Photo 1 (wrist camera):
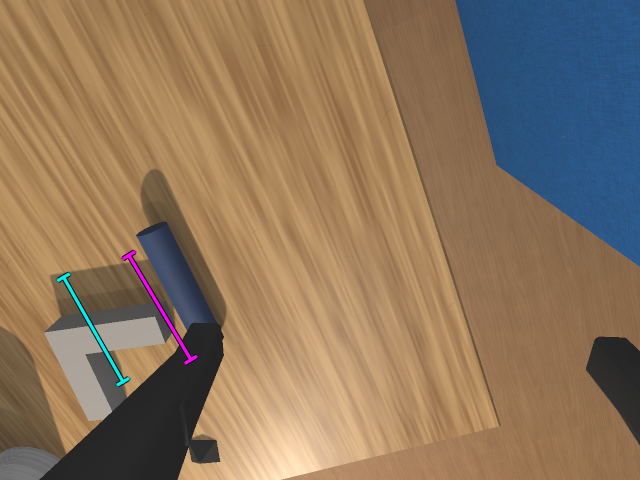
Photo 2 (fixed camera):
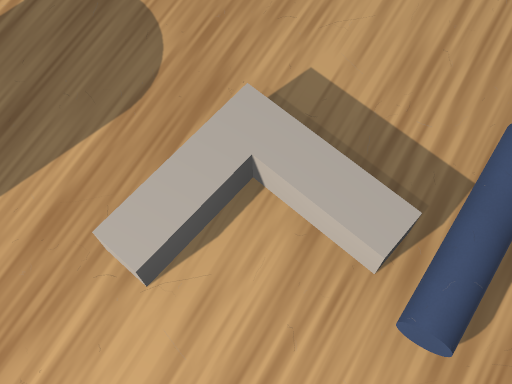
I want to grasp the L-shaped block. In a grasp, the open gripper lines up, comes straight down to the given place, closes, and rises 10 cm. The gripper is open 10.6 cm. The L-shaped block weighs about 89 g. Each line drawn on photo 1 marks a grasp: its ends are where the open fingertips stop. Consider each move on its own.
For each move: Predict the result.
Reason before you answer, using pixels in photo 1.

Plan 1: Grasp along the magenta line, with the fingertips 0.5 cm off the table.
Open fingertips: [128, 255] and [190, 359]
Way in: clear.
The fingers overlap it by 1.9 cm from their tips.
Width at the pads: 2.5 cm
Once gripped, the pads press on it head-on.
Weight: about 89 g
Center of mass: [104, 351], 6.4 cm horizontally from the middle of where it's gripped
The pads can hold that.
Answer: It's held firmly, and lifts cleanly.

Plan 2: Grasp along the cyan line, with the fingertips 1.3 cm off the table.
Open fingertips: [63, 277] and [122, 381]
Way in: clear.
The fingers overlap it by 1.0 cm from their tips.
Width at the pads: 2.6 cm
Once gripped, the pads press on it about 5° from head-on.
Weight: about 89 g
Center of mass: [104, 351], 1.9 cm horizontally from the middle of where it's gripped
The pads can hold that.
Answer: It's held firmly, and lifts cleanly.
